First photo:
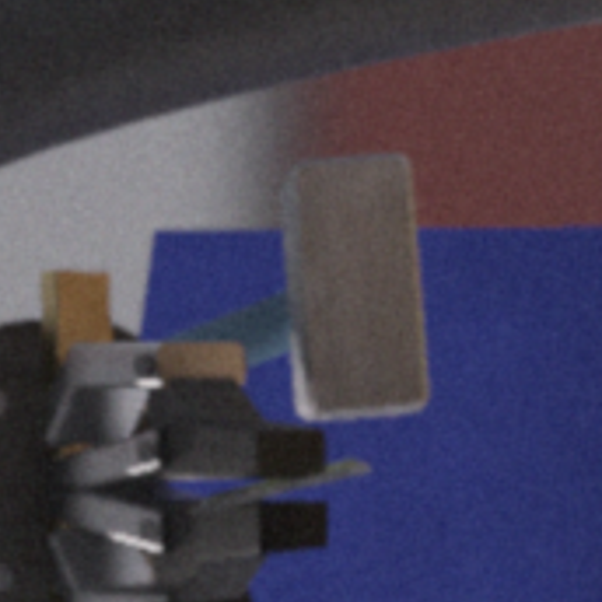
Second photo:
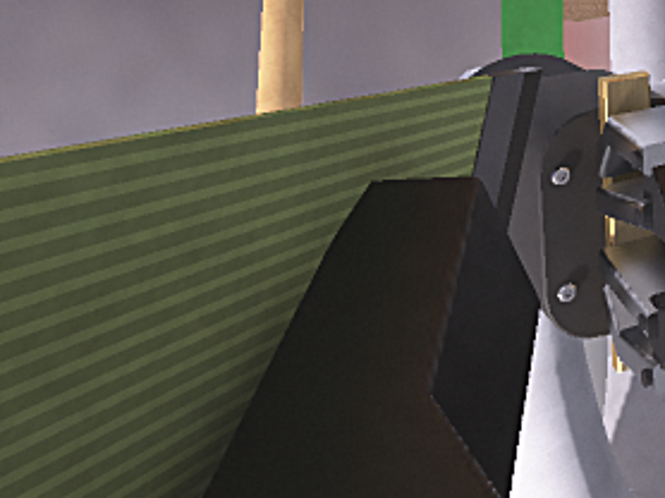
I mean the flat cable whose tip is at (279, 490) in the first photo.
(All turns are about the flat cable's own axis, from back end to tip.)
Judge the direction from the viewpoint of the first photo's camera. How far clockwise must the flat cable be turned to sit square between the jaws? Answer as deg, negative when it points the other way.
12.6

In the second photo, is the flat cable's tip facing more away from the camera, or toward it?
Away

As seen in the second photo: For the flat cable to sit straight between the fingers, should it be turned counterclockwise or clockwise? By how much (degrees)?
12.6° counterclockwise

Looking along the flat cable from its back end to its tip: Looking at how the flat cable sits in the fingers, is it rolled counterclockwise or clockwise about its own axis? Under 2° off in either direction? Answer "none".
Clockwise

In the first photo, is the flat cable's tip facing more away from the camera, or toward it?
Toward

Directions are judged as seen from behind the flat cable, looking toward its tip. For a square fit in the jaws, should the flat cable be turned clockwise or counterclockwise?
Counterclockwise
